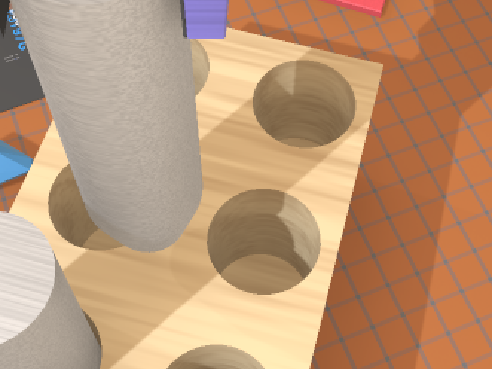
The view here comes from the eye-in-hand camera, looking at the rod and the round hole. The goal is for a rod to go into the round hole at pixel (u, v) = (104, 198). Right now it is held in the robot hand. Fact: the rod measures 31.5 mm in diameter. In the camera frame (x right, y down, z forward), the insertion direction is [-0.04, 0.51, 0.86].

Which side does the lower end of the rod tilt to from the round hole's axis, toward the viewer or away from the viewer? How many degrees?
0 degrees

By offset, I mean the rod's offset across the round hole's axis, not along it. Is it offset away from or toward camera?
Toward

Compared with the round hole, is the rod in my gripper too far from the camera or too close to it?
It's too close to the camera.

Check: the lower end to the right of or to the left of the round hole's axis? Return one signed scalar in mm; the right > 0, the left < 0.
11.2

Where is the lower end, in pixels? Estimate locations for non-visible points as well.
(149, 217)

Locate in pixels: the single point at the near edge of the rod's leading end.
(159, 250)

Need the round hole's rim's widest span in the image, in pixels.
114 px

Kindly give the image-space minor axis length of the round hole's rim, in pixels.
99 px

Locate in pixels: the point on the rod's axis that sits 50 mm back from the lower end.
(130, 128)

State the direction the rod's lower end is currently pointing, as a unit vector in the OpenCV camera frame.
[-0.04, 0.51, 0.86]

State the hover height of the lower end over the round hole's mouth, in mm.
15.4 mm

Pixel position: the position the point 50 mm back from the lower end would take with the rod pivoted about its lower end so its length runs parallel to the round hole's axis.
(130, 128)

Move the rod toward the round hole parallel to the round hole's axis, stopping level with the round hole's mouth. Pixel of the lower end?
(154, 239)
